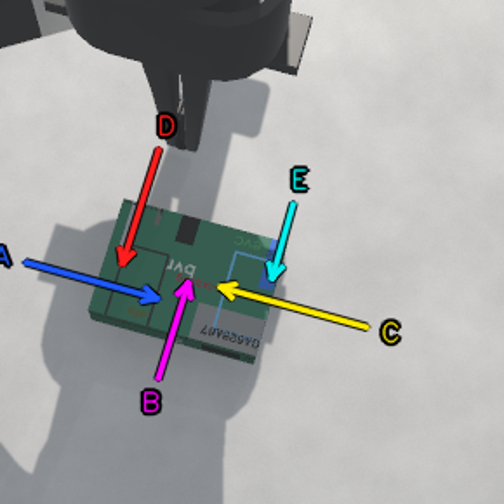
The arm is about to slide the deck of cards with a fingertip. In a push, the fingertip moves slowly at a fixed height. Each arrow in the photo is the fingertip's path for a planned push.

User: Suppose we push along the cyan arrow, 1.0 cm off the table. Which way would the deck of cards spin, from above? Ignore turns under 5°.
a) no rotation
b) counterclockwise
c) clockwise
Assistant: c

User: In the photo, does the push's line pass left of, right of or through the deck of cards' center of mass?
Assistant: Right of it

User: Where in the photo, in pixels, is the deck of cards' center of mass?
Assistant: [188, 281]
